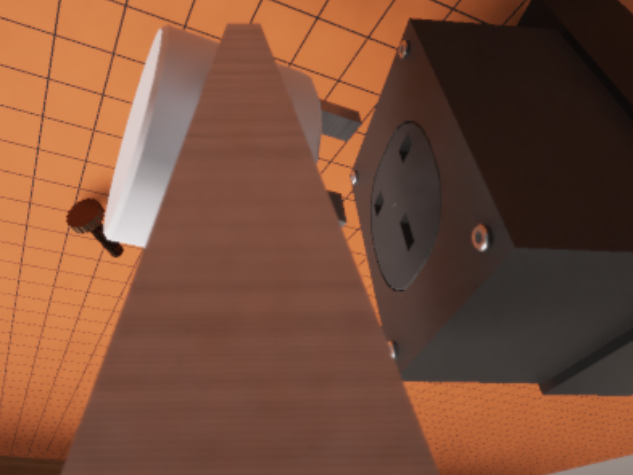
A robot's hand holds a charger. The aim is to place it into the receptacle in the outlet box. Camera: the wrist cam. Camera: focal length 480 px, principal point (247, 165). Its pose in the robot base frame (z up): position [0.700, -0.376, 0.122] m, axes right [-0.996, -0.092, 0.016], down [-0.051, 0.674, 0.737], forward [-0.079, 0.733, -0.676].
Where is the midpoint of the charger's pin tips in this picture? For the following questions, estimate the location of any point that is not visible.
(336, 187)
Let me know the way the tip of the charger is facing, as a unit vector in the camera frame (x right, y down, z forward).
[0.92, 0.25, 0.31]
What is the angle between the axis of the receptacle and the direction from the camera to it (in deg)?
68 deg
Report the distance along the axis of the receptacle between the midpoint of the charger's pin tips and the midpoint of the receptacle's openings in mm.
17.6 mm
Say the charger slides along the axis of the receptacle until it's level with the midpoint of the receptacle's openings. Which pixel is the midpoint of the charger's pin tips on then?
(408, 190)
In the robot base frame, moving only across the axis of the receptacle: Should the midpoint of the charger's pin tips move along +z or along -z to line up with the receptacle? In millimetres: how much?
-z, 0.4 mm
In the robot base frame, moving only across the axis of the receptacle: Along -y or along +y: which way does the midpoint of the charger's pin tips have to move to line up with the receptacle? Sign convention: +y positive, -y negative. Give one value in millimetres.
6.5
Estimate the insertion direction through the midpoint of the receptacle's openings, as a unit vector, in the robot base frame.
[-1.00, 0.00, 0.00]
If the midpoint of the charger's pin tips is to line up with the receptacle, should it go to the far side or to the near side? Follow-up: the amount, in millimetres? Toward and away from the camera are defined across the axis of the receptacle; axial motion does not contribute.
far side, 5.3 mm
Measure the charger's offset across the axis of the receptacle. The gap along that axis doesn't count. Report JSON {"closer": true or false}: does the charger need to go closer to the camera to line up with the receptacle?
{"closer": false}
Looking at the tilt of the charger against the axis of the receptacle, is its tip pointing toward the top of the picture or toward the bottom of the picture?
down
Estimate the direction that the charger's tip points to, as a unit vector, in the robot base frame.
[-0.95, 0.31, -0.01]
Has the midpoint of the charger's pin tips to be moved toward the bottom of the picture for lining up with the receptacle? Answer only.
yes
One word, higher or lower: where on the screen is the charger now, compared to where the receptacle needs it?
higher
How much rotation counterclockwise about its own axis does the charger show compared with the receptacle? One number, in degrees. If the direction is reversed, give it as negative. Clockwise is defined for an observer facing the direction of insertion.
0
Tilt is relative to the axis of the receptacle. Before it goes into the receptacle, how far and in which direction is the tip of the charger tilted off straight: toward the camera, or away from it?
14° away from the camera
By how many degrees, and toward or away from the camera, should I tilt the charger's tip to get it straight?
14 degrees, toward the camera.
